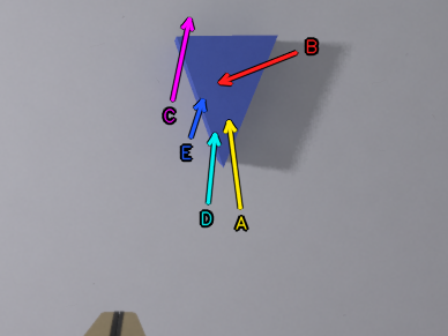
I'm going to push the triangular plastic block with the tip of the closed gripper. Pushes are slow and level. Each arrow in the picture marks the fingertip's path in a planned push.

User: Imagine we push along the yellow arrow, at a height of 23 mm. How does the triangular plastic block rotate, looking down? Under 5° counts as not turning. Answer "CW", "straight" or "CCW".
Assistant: CW
